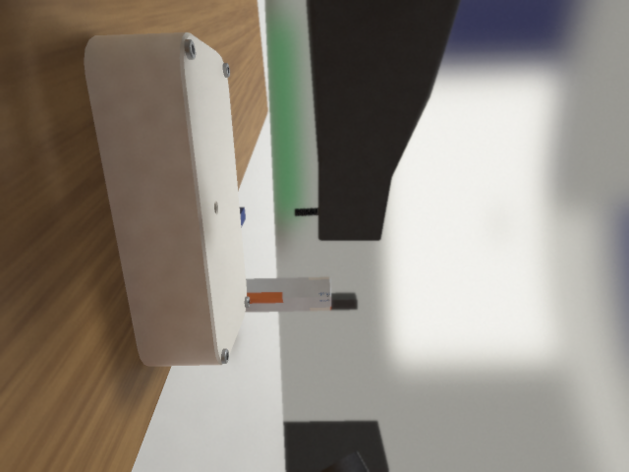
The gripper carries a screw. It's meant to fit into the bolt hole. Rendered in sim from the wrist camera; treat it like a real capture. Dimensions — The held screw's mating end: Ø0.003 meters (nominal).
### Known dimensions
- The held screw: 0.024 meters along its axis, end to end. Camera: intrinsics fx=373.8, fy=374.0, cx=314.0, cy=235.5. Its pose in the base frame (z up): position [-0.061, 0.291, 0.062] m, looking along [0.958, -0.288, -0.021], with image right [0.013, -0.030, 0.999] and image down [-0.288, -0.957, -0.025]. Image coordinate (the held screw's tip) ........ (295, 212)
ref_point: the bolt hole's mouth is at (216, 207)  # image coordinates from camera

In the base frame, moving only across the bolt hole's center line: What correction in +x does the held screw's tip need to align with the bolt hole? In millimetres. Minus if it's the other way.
-6

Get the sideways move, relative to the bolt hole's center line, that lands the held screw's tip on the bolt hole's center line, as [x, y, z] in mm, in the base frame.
[-5.5, 3.6, 0.0]

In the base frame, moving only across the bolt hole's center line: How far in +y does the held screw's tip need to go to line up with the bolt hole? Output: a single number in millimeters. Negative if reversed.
4

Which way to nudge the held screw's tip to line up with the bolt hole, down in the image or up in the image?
Up

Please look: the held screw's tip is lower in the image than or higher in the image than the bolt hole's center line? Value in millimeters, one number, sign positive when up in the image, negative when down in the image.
-2

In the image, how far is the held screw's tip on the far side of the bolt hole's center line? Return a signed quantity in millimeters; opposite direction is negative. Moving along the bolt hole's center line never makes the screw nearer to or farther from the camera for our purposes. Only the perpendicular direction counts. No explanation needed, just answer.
6

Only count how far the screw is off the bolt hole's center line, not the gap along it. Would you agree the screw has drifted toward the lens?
No

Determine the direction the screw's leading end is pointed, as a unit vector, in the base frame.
[0.18, -0.06, -0.98]
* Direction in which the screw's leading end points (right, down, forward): [-0.98, 0.03, 0.21]
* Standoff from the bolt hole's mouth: 26 mm
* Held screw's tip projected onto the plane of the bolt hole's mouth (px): (221, 214)
